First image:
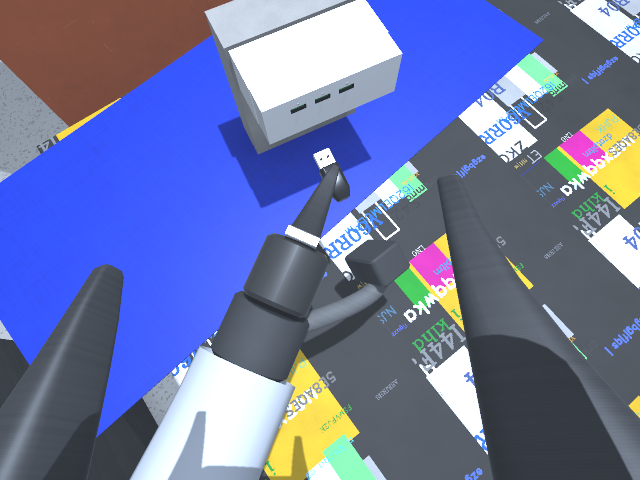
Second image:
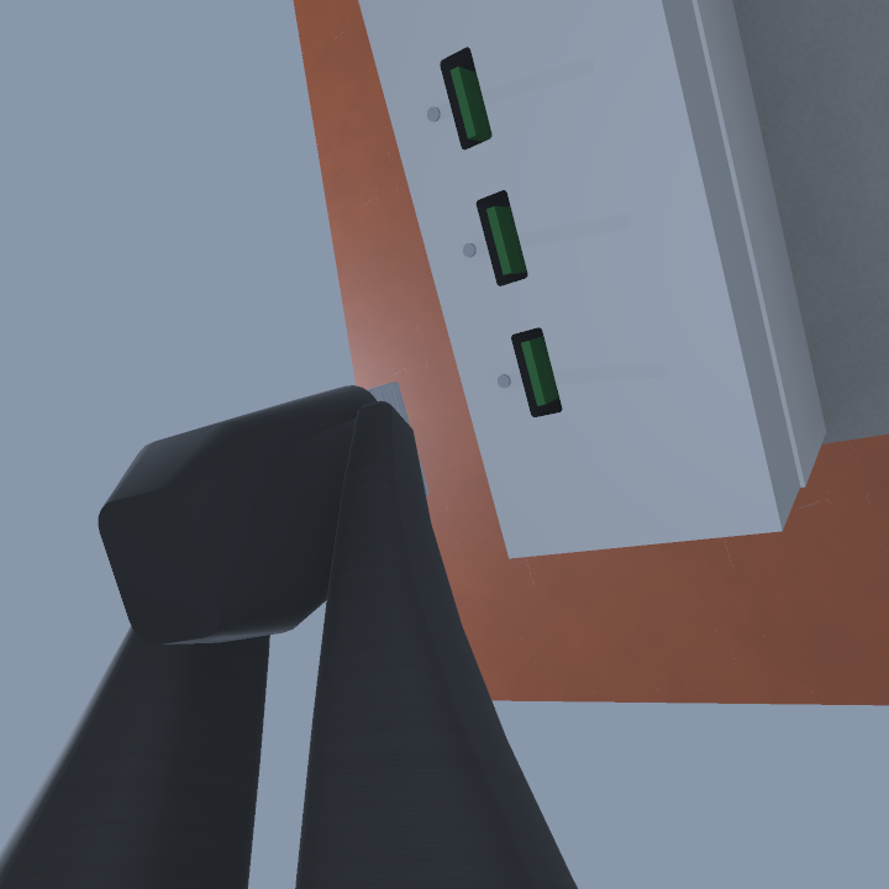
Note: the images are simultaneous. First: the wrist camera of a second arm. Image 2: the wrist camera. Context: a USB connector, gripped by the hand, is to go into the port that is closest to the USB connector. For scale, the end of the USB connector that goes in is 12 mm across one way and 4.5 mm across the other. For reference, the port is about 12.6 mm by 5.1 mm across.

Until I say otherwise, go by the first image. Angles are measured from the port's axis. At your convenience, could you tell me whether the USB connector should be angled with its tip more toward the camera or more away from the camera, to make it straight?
Away
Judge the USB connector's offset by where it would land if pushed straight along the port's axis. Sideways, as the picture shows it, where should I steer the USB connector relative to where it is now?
Further right
